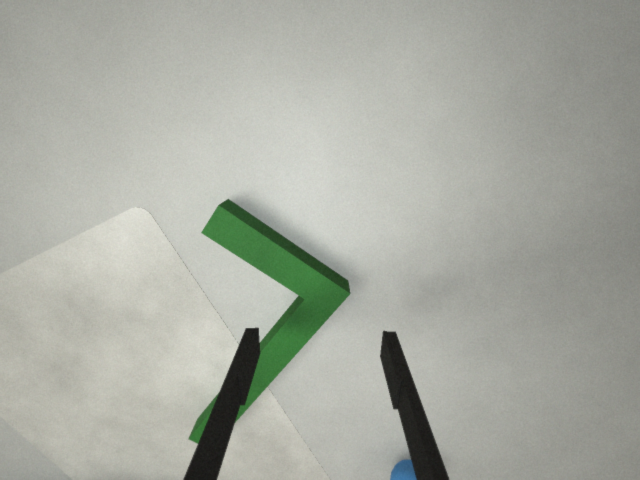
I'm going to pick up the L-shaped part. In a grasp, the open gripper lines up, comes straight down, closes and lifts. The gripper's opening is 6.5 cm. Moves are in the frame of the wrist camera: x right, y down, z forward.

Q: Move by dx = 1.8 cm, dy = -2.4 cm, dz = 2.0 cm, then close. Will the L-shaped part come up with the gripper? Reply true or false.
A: false

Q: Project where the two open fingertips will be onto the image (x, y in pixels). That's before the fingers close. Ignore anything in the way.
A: (295, 289) and (403, 291)

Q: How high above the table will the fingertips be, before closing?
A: 0.8 cm
